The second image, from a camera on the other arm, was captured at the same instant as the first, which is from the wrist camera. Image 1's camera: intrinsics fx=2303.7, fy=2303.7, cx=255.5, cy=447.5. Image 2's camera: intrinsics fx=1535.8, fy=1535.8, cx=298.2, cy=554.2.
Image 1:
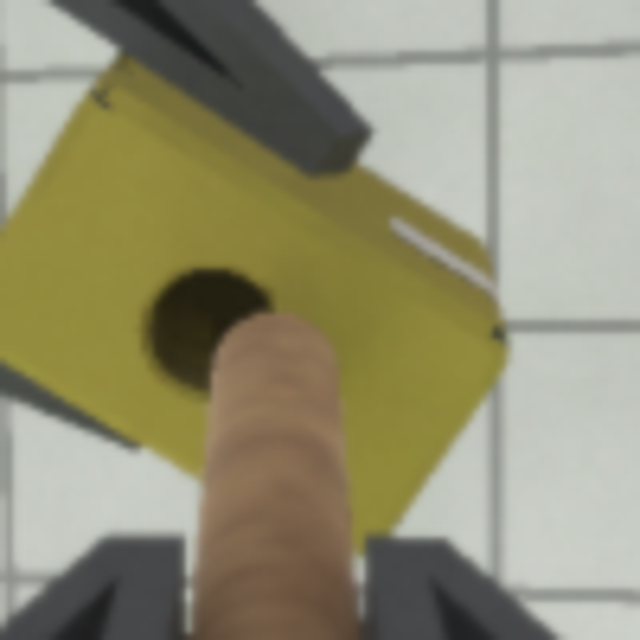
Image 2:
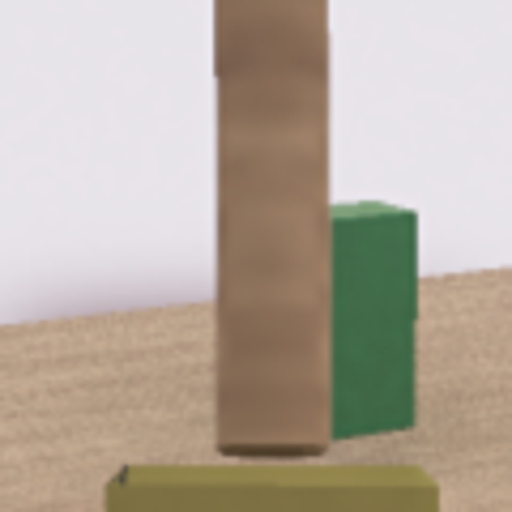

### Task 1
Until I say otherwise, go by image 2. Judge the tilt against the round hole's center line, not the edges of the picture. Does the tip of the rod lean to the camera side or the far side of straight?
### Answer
It leans to the camera side, by 2°.
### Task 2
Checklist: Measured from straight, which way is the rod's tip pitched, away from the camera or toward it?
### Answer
The tip is pitched 2° toward the camera.
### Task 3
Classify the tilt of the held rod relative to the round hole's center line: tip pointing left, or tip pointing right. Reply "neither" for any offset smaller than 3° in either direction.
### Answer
neither
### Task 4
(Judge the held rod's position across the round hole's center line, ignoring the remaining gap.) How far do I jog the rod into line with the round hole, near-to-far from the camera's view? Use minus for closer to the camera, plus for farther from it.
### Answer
-5.1 mm
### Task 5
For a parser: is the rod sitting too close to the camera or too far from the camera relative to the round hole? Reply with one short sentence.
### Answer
It is too far from the camera.
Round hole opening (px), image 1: (212, 332)
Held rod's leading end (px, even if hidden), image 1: (275, 371)
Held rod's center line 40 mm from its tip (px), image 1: (274, 576)
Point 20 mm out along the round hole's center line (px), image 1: (191, 410)
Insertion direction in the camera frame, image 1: [0.05, -0.29, 0.95]
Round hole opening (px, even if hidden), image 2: (277, 470)
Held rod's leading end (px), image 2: (272, 454)
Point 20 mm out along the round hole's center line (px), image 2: (278, 196)
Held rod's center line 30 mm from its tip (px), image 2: (272, 64)
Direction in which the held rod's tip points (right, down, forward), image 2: [0.00, 1.00, -0.01]
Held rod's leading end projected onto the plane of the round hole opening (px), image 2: (272, 472)
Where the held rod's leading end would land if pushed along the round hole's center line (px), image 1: (276, 366)
